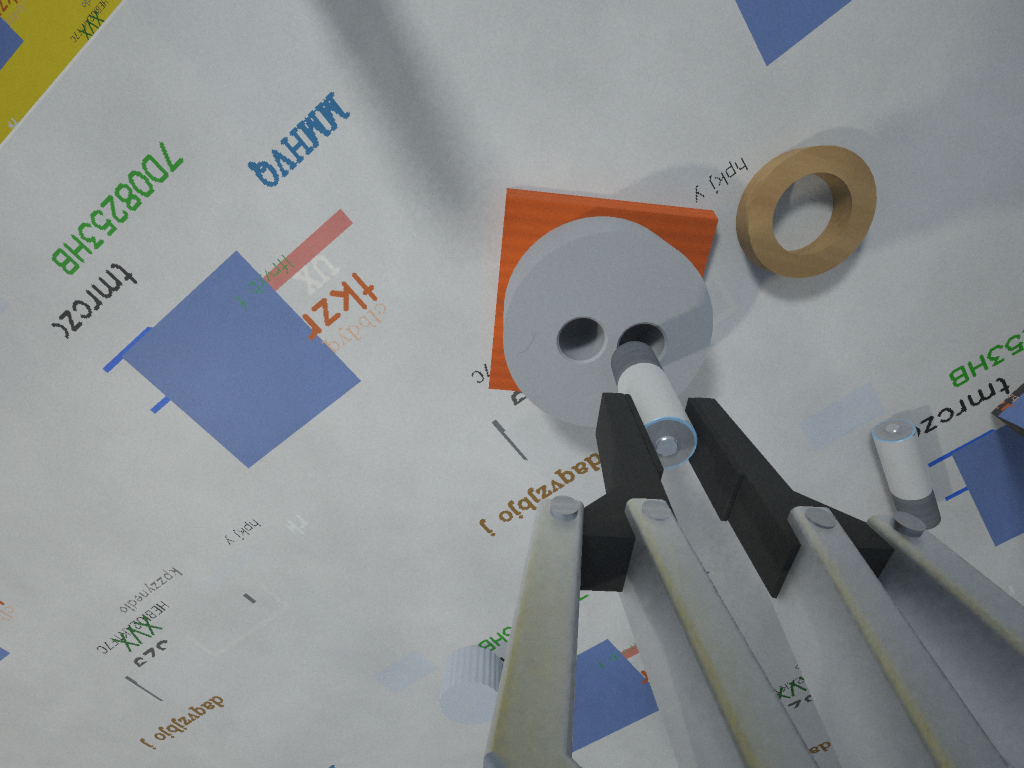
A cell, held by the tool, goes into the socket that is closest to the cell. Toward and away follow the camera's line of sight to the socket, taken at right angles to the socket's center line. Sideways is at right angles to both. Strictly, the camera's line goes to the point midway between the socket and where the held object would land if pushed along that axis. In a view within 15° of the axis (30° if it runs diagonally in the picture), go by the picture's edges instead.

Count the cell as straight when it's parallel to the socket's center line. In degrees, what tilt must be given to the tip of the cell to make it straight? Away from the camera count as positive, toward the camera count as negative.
-4°
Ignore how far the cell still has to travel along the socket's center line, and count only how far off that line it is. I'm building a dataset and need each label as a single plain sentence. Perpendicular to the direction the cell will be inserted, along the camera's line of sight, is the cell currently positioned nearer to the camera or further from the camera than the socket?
It is positioned further from the camera.
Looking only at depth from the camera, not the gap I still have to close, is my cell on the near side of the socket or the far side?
It's on the far side.
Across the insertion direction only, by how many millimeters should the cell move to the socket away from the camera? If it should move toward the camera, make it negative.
-2 mm
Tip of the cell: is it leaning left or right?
Right.
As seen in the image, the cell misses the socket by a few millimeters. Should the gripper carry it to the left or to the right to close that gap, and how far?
To the right, 5 mm
